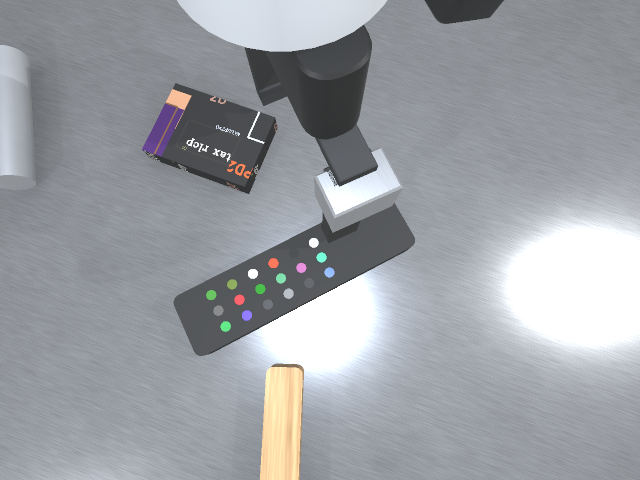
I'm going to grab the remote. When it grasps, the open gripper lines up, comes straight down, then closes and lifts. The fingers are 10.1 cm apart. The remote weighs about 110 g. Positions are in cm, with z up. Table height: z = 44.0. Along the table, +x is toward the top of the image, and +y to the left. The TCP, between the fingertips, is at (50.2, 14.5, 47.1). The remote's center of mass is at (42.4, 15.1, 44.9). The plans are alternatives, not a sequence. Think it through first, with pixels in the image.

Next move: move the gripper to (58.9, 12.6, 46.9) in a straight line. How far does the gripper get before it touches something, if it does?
Path of the gripper's tip: (304, 159) to (331, 54)
Height above the table: 3.1 cm to 2.9 cm
Nothing is in the way.
Answer: All the way

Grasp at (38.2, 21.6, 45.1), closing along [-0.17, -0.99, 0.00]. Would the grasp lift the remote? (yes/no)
Open fingertips: (132, 319) and (273, 344)
Their height above the table: 1.1 cm
Way in: clear.
The fingers overlap it by 0.8 cm from their tips.
They meet a corner or a slope.
That's too steep for friction to hold.
Answer: no
